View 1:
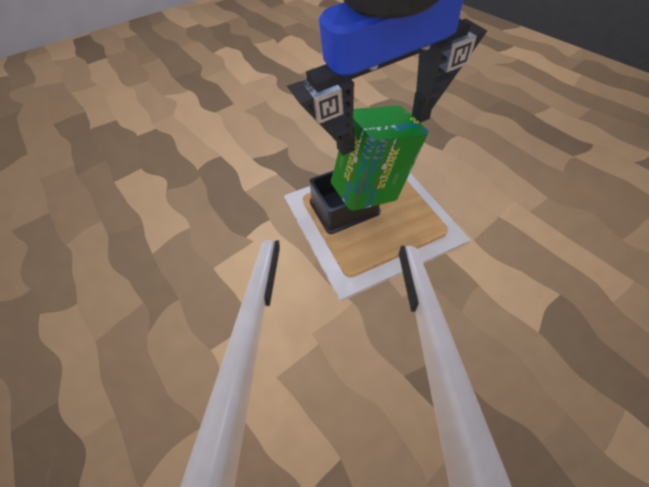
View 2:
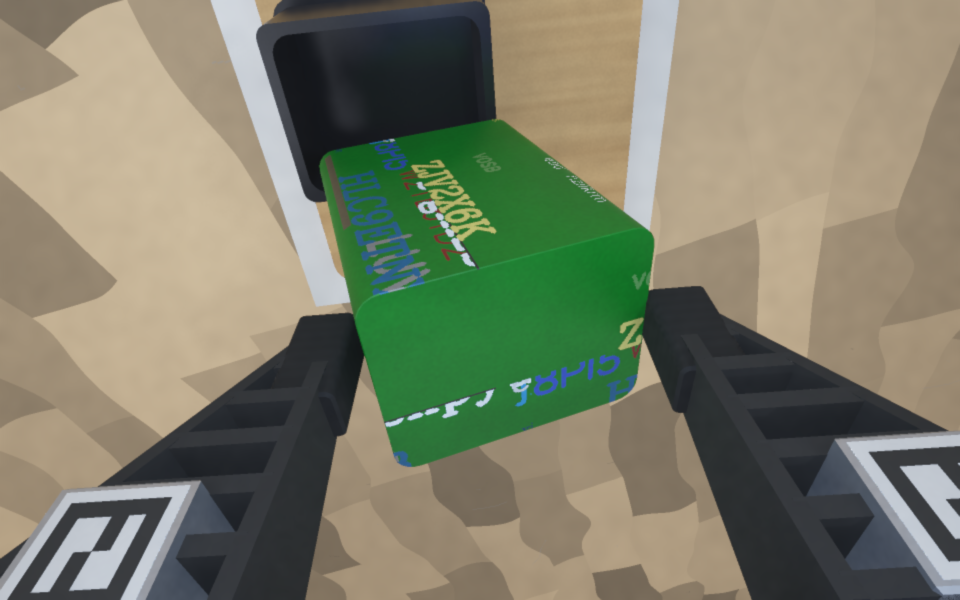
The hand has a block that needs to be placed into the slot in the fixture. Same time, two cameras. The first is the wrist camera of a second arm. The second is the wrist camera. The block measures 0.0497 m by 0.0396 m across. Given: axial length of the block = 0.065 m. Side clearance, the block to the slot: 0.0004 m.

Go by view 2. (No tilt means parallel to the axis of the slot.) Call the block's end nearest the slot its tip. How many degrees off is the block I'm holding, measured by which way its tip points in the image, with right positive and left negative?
-13°
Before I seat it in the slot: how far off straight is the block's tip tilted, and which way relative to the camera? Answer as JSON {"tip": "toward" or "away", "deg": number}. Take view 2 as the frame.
{"tip": "away", "deg": 3}
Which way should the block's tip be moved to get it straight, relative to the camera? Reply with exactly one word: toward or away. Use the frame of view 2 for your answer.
toward
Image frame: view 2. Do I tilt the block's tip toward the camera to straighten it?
Yes.
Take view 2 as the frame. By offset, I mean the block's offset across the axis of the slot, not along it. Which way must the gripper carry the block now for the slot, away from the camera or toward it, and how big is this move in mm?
Toward the camera, 21.2 mm.
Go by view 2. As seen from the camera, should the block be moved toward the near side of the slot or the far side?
near
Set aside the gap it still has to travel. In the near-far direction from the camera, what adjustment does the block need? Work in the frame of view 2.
Move it nearer the camera.
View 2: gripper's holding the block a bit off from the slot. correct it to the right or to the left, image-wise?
to the left
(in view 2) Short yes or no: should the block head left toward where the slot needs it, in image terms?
Yes
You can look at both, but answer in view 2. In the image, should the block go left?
Yes
